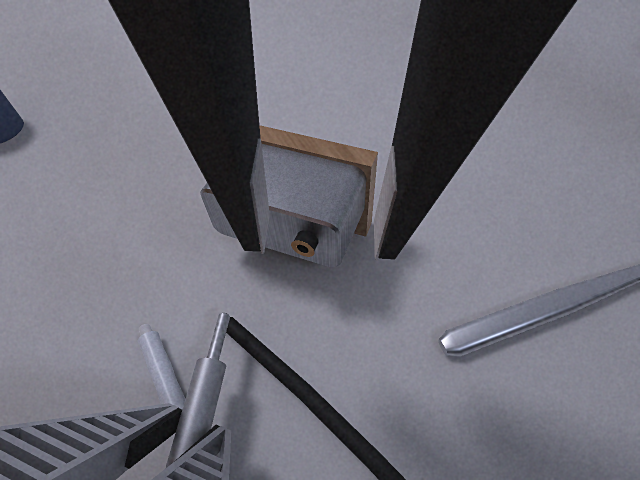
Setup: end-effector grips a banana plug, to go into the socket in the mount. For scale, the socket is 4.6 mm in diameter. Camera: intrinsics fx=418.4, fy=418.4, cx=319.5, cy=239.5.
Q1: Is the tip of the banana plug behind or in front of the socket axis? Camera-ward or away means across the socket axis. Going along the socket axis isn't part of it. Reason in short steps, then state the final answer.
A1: Tip at (224, 314), socket at (302, 248)
Gap along the axis ≈ 27.1 mm
Pushed straight in, it lands at (259, 254)
Its miss has a component of 25.7 px away from the viewer
Scale that way ≈ 1.31 px/mm
Offset = 25.7 / 1.31 = 19.6 mm
Answer: Behind
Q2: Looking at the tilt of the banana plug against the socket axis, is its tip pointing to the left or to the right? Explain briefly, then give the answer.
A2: Tip at (224, 314)
30 mm back along its center line: (201, 401)
If it were straight, that would be at (177, 396)
The difference has a component of 23.3 px to the right
At about 3.24 px/mm, that's 23.3 / 3.24 = 7.2 mm
Its tail end leans asin(7.2 / 30) = 14° that way, so its tip points to the left
Answer: Left
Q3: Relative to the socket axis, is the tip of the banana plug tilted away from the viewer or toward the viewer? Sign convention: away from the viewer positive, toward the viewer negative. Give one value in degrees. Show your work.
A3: If it were straight, the banana plug would be seen about 72° from end-on
It's seen about 64° from end-on
Its tail end leans 72 - 64 = 8° toward the viewer, so its tip points away from the viewer
Answer: +8
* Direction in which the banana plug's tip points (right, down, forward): [0.10, -0.78, 0.62]
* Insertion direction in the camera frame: [0.37, -0.76, 0.54]
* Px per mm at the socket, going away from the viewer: 1.5
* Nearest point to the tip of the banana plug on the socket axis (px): (269, 314)
